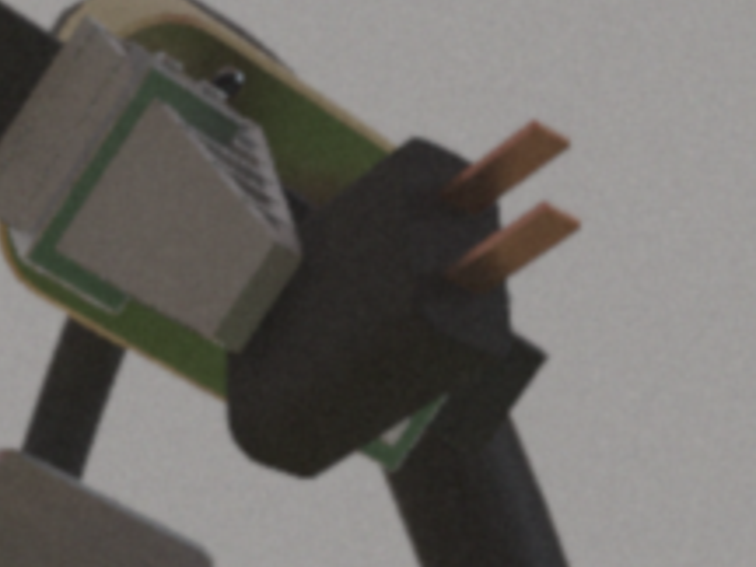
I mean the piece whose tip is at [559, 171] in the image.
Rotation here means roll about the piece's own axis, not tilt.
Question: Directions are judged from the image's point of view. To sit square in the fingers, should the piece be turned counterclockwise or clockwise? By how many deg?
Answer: clockwise, 10 degrees

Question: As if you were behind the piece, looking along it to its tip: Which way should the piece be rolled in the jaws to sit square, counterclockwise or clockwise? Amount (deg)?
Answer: counterclockwise, 10 degrees

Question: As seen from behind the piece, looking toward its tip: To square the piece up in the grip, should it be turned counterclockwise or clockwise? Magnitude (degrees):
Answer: counterclockwise, 10 degrees
